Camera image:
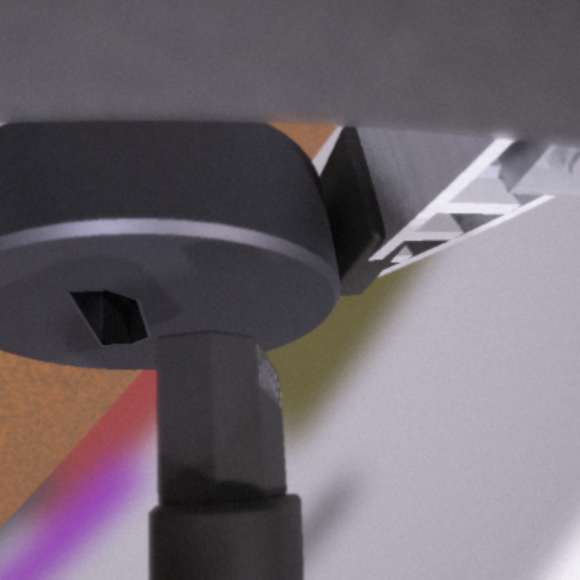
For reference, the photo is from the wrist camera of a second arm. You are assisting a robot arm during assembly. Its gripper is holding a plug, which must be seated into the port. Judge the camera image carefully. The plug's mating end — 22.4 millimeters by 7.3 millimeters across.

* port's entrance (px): (115, 321)
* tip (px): (231, 361)
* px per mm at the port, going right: 7.3
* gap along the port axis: 10.7 mm
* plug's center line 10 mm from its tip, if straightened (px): (236, 465)
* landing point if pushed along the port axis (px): (224, 261)
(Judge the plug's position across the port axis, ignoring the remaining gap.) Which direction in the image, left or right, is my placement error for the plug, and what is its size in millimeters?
Right, 13.0 mm
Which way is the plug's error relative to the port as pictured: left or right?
Right
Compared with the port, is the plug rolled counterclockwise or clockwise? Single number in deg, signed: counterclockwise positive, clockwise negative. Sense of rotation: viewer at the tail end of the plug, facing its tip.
+15.6
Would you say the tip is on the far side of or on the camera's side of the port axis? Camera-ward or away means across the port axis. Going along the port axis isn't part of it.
camera's side
